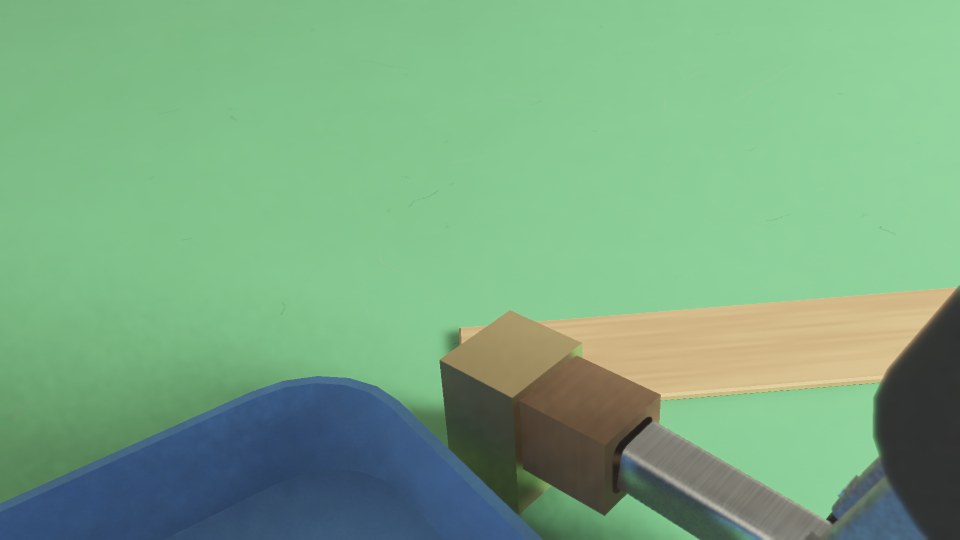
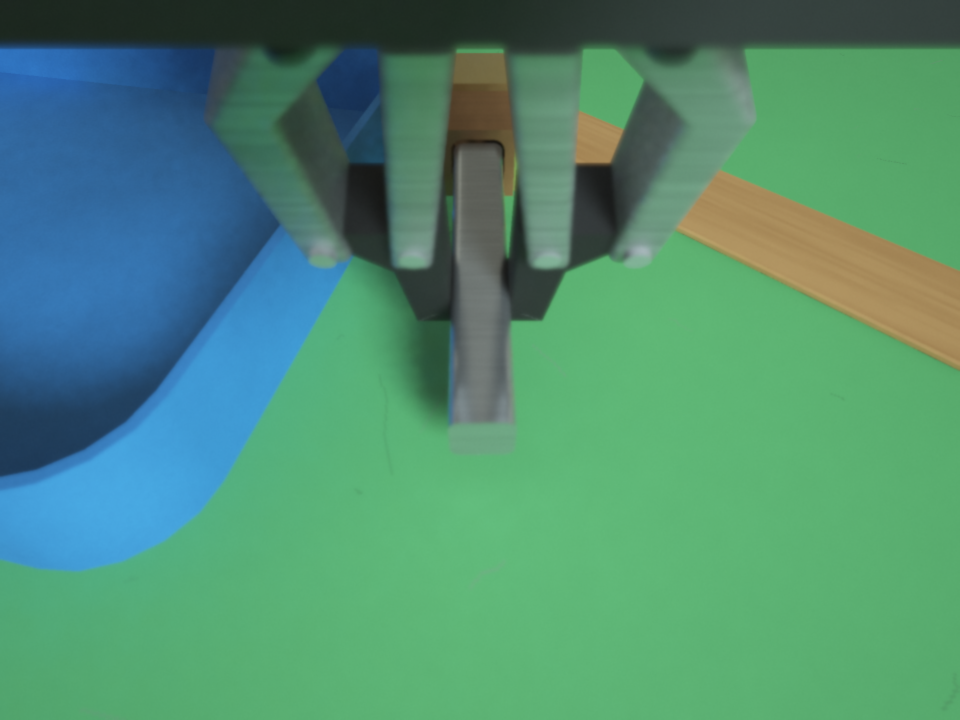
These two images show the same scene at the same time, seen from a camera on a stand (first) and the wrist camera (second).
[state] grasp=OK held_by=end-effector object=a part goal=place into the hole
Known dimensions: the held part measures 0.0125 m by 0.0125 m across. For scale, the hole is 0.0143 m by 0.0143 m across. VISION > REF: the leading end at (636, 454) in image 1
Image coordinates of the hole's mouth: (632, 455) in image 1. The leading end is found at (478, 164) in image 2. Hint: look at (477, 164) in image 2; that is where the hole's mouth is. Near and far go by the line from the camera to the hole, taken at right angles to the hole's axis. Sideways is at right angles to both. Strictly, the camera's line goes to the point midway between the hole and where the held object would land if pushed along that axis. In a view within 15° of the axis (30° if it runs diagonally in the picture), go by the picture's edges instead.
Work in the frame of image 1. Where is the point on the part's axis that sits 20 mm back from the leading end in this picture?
(721, 505)
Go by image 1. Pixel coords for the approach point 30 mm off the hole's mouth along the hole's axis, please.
(763, 523)
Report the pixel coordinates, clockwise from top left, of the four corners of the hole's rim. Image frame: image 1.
(612, 448), (653, 411), (651, 461), (612, 499)
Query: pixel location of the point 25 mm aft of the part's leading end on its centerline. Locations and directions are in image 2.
(479, 228)
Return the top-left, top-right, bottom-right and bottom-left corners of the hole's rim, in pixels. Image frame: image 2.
(450, 139), (505, 139), (503, 187), (452, 187)
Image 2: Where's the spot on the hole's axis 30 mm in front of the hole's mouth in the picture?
(477, 232)
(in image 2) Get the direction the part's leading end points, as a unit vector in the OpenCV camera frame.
[-0.01, -0.82, 0.58]
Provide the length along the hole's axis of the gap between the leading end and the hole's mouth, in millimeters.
0.9
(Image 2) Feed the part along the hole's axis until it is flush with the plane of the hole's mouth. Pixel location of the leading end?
(478, 162)
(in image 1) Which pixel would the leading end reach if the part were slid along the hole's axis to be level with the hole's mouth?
(632, 452)
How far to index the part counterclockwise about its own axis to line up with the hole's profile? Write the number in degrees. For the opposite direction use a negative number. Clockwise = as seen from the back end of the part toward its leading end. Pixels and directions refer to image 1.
0
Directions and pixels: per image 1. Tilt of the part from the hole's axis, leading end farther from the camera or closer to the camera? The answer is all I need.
Closer
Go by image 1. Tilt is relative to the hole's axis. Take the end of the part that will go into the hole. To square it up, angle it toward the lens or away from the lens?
Away from the lens
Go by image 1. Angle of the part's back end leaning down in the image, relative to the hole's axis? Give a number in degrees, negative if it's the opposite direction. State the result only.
4
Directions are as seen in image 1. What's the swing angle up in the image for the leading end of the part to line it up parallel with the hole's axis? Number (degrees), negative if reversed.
-4
